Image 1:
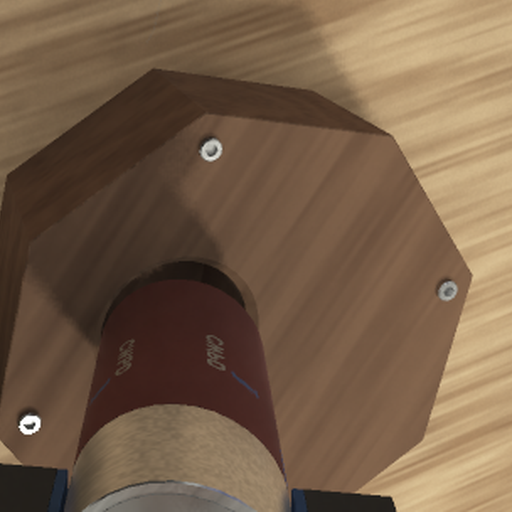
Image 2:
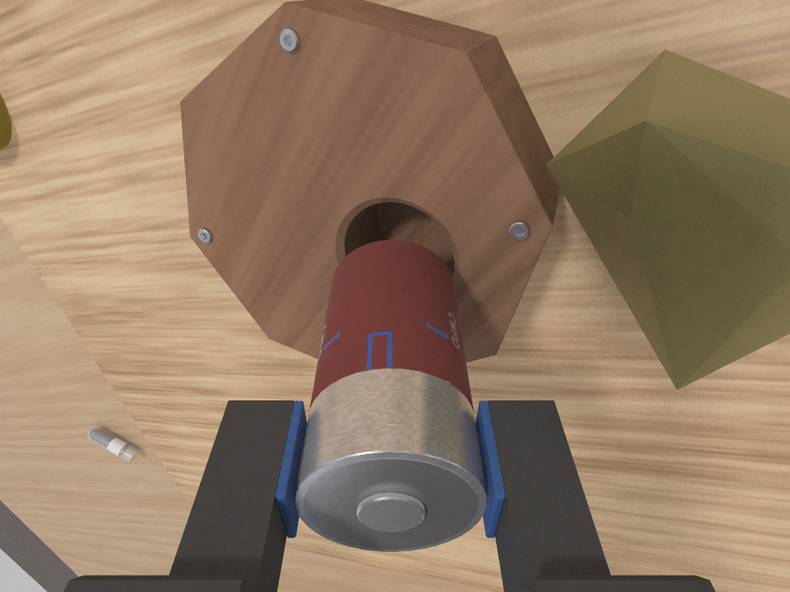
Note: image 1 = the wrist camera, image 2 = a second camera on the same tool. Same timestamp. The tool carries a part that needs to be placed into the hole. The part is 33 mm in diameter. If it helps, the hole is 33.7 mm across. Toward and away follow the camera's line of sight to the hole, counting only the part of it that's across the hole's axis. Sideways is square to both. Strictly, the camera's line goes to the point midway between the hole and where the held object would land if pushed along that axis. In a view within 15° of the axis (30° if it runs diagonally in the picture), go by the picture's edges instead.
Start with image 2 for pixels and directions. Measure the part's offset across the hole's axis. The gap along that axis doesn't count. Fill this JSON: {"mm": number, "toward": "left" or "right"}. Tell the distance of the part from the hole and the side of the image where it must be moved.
{"mm": 4.3, "toward": "left"}

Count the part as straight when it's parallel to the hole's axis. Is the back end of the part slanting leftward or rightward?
It slants rightward.

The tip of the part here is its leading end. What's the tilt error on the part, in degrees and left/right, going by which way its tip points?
20° left

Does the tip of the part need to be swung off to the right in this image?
Yes.

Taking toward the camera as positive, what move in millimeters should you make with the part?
1.1 mm
